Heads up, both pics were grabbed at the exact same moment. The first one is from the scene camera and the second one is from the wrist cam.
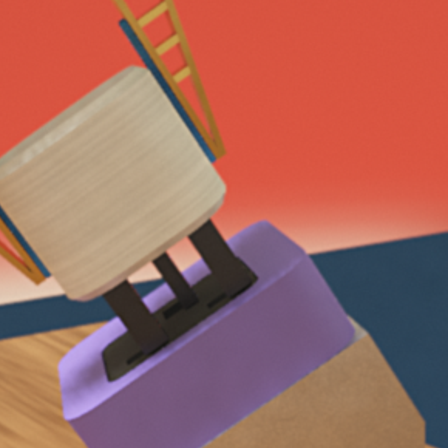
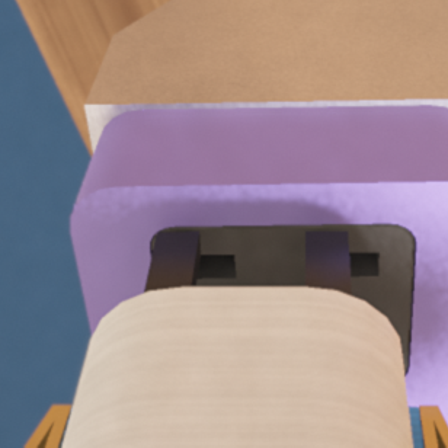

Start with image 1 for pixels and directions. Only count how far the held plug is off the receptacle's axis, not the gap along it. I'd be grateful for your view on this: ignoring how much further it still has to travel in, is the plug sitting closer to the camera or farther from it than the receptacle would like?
closer

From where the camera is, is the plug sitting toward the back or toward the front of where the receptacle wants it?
front

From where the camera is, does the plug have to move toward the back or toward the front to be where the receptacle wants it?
back

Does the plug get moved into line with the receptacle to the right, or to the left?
left

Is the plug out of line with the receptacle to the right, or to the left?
right

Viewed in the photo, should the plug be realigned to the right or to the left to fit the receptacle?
Left
